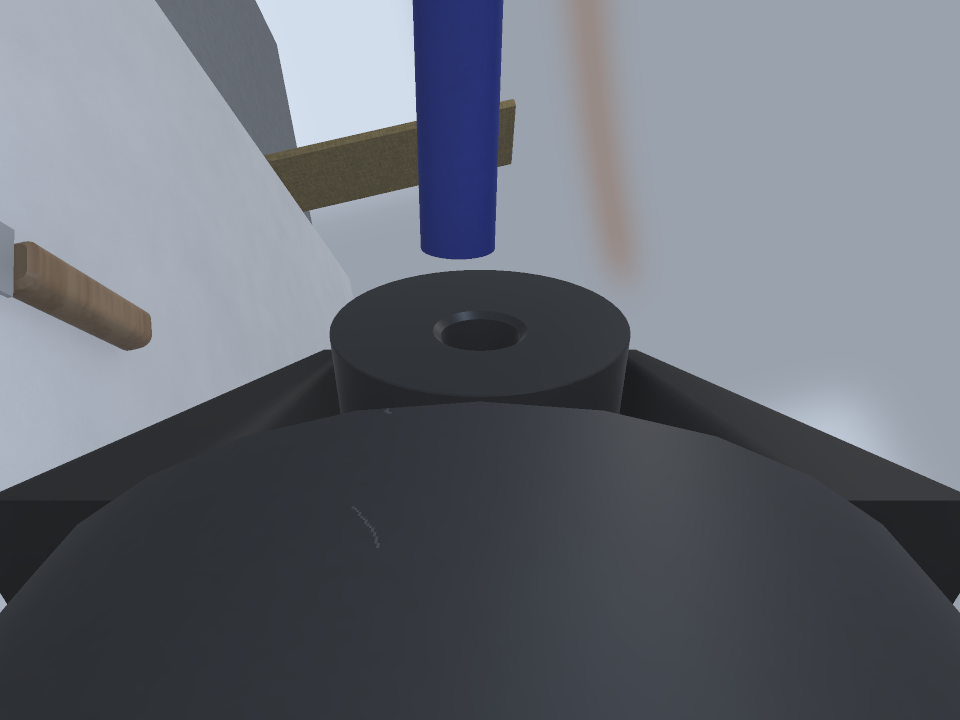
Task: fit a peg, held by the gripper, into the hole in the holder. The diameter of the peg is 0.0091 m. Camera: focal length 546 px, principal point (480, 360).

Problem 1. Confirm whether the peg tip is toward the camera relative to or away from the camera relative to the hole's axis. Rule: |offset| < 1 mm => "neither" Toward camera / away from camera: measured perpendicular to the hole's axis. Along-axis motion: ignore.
Toward
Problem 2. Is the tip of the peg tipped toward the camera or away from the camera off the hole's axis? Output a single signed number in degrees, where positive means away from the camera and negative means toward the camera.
0.7
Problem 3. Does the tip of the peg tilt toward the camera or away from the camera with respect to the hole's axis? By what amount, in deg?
0.7° away
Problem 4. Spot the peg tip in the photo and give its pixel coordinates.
(457, 247)
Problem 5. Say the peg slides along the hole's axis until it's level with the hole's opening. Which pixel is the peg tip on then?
(459, 343)
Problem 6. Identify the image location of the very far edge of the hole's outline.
(479, 313)
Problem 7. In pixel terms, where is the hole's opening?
(480, 329)
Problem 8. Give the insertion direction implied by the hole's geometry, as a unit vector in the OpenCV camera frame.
[0.00, 0.88, 0.47]
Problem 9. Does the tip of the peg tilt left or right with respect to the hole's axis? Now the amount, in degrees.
1.2° left
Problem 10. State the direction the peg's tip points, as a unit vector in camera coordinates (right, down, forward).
[-0.02, 0.87, 0.48]
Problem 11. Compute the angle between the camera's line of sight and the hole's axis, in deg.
64.9
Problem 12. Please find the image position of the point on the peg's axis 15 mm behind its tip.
(458, 113)
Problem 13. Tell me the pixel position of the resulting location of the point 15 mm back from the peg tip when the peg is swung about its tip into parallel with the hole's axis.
(455, 113)
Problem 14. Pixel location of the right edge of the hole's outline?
(520, 328)
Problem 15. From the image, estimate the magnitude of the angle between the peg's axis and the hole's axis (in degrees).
1.3
